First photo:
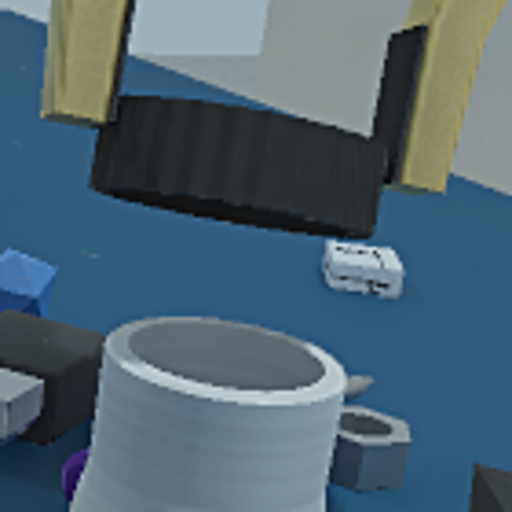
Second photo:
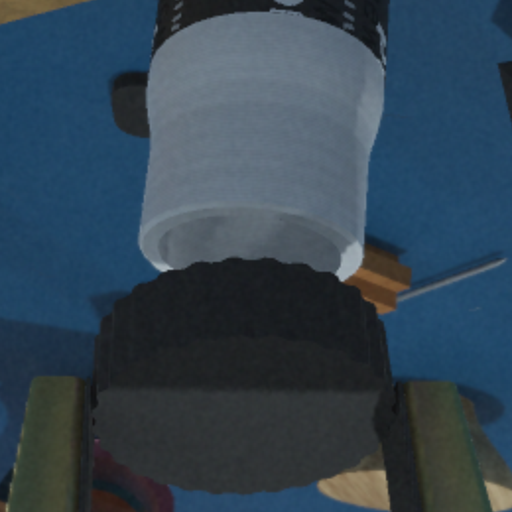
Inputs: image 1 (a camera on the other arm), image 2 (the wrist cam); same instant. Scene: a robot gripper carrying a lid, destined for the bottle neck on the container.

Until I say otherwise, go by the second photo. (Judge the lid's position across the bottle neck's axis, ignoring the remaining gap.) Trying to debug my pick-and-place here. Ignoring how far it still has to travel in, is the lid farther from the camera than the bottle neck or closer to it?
Closer
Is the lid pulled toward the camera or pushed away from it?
pulled
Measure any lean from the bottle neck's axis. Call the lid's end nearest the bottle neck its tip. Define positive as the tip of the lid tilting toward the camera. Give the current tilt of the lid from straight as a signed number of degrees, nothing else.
-16
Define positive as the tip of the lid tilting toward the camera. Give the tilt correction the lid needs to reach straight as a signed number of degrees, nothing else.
16
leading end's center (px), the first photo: (229,213)
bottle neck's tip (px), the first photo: (226,355)
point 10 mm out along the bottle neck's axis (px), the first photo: (237,287)
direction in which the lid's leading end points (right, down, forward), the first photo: [-0.18, 0.98, 0.08]
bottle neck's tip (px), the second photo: (248,256)
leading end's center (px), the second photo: (238,350)
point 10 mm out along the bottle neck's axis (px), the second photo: (242,316)
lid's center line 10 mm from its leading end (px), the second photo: (241,410)
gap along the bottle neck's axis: 18 mm
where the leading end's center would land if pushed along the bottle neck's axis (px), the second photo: (249,233)
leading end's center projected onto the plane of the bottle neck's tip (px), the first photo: (209,335)
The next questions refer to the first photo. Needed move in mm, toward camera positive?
8 mm
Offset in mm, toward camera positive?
-8 mm
